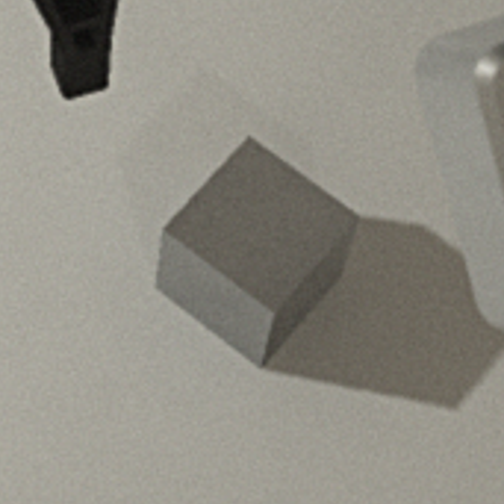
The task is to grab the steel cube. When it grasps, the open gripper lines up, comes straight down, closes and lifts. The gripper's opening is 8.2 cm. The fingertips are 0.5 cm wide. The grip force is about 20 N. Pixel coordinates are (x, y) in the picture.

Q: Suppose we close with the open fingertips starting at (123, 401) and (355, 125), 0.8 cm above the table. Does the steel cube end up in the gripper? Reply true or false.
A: true
